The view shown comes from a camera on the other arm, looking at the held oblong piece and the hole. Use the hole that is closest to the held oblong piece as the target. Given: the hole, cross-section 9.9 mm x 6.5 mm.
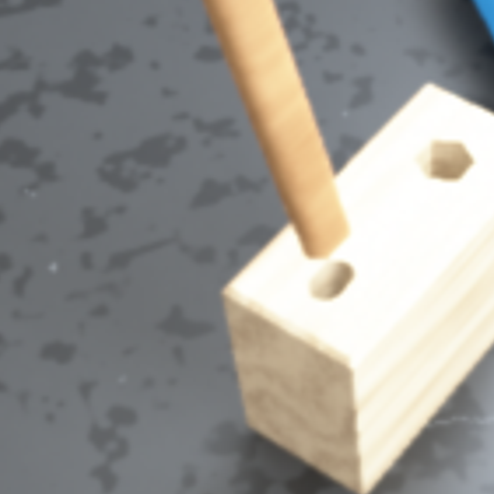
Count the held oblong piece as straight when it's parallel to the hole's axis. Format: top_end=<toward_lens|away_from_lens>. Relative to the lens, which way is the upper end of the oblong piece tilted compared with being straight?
top_end=away_from_lens
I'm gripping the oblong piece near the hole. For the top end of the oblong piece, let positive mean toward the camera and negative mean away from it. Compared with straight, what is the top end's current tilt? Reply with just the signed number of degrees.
-9
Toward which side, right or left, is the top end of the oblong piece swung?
left
